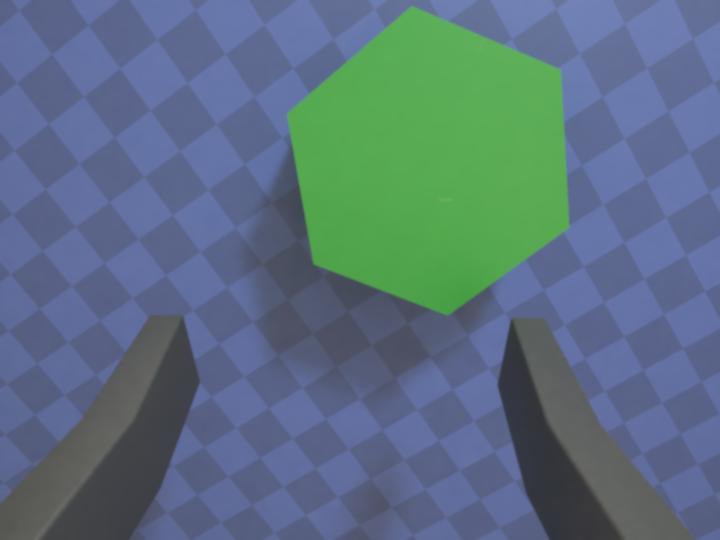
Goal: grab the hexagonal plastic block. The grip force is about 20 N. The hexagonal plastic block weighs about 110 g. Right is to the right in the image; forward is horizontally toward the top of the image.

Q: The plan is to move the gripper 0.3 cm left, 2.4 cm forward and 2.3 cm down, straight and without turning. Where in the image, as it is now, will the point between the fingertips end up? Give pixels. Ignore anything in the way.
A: [338, 232]

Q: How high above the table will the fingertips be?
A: 2.8 cm

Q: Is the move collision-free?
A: No.
